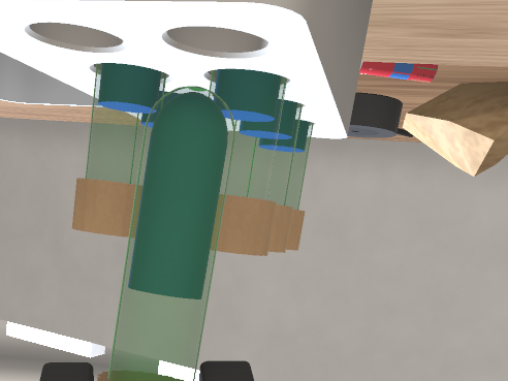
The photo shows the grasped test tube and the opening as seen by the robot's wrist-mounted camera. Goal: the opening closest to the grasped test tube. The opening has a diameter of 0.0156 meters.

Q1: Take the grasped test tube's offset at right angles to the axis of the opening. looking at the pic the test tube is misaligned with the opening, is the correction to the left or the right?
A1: to the right
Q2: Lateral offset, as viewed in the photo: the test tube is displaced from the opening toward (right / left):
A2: Left
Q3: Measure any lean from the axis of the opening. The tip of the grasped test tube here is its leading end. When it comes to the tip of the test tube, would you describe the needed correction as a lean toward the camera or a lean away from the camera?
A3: Toward
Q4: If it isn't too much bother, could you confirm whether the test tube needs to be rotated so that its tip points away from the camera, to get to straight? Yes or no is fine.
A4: No
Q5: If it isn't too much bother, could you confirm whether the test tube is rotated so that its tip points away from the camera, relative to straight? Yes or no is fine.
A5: Yes
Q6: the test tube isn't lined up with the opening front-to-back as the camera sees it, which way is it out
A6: forward, toward the camera
